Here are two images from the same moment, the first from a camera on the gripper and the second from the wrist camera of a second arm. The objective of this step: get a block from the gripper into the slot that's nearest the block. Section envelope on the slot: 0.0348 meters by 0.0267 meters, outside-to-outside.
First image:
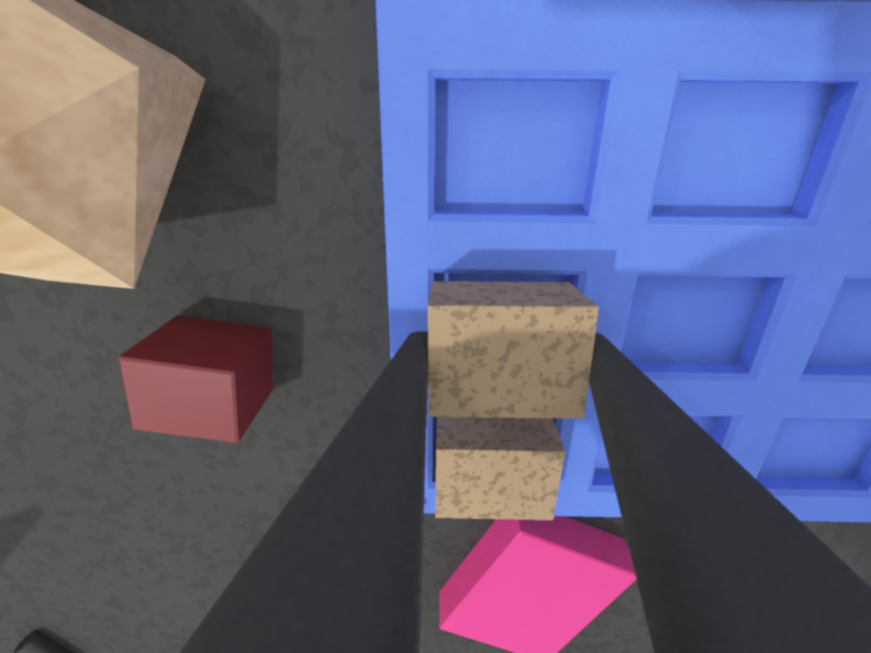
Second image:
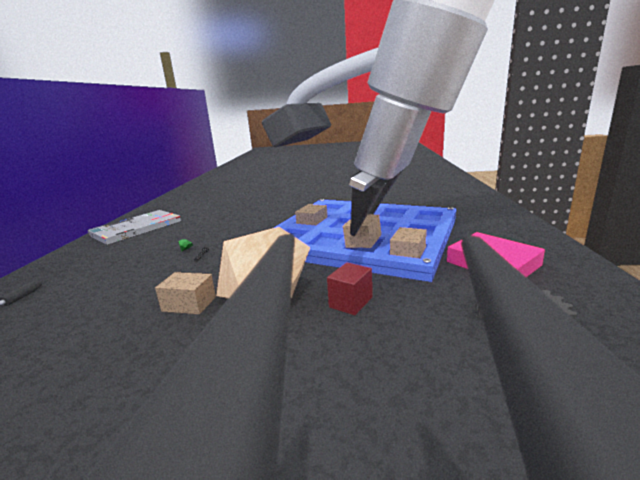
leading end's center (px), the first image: [497, 330]
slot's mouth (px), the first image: [502, 326]
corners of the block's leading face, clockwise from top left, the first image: [431, 281], [569, 282], [559, 375], [431, 374]
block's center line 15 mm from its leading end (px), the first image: [505, 353]
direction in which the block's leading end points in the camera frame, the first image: [0.02, -0.33, 0.95]
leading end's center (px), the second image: [364, 240]
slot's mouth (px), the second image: [364, 242]
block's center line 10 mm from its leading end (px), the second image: [362, 230]
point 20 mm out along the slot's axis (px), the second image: [364, 222]
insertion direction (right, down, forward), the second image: [0.07, 0.93, 0.35]
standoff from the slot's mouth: 2.6 mm
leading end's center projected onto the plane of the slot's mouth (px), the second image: [364, 243]
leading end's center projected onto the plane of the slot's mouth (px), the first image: [496, 325]
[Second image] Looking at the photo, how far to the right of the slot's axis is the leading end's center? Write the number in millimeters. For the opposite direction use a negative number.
-0.7
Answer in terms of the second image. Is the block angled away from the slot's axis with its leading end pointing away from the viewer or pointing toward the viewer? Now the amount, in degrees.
2 degrees toward
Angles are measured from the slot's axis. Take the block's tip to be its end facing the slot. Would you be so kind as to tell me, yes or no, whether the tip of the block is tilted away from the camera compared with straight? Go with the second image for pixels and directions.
No
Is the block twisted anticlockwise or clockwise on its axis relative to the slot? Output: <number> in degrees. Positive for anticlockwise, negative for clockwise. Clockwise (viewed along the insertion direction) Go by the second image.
1
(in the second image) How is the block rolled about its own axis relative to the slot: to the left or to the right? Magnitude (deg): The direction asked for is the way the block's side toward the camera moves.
1 degree right
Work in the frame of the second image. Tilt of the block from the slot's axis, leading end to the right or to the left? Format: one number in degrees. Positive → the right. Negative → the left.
6
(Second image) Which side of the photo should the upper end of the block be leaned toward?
The right.
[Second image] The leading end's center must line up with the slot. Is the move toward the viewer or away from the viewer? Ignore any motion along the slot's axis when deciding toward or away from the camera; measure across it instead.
away
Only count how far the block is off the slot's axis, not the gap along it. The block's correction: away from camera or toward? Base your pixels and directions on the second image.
Away from the camera.
